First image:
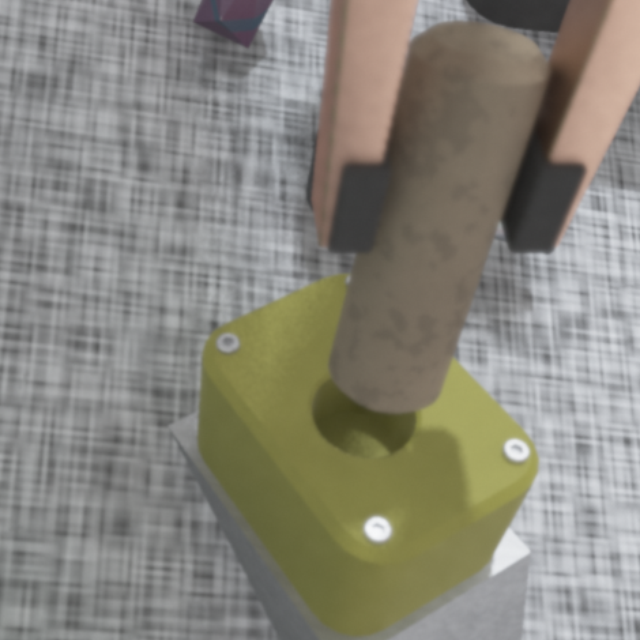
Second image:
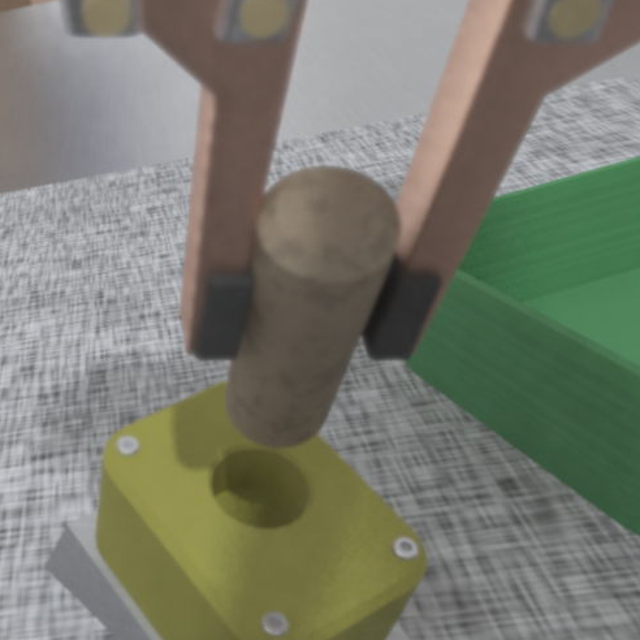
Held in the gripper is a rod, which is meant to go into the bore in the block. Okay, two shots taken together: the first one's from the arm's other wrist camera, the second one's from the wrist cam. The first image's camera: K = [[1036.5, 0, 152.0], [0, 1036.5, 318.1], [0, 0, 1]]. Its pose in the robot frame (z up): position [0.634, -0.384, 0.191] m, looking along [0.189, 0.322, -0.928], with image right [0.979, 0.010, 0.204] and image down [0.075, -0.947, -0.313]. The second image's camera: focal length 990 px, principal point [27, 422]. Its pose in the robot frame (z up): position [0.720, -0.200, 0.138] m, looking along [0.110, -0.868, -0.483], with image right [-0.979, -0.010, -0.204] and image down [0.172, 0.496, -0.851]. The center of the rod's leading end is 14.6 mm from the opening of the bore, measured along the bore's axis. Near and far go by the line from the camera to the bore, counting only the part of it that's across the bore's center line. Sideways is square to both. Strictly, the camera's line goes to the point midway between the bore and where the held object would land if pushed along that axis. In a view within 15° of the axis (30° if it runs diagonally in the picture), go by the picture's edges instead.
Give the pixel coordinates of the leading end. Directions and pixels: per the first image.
[381, 385]
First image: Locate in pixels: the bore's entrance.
[364, 410]
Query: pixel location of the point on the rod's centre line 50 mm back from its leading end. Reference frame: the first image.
[477, 63]
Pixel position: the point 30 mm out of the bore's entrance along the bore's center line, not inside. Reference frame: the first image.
[398, 288]
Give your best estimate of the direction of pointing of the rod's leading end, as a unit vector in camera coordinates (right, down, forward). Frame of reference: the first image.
[-0.10, 0.81, 0.58]
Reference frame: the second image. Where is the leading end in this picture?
[275, 406]
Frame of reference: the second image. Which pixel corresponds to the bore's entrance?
[261, 485]
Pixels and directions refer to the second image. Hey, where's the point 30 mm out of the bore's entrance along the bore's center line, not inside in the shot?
[297, 367]
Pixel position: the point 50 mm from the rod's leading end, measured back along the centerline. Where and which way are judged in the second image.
[326, 226]
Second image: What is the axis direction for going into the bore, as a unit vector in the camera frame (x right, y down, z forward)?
[0.00, 0.64, 0.77]
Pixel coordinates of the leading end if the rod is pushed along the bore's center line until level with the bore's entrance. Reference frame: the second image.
[259, 460]
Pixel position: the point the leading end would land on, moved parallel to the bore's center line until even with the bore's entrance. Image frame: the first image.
[365, 439]
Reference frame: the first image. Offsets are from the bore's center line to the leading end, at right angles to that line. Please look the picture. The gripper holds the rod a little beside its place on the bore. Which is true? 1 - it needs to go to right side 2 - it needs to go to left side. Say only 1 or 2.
2
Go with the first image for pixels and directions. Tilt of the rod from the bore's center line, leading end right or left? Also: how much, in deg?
0°
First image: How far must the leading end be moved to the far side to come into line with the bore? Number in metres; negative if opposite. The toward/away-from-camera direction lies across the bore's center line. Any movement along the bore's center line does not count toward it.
+0.005
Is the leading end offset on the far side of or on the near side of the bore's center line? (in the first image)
Near side
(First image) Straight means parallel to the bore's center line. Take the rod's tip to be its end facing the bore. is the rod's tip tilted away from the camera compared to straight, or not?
no
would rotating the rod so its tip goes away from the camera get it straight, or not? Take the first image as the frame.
yes
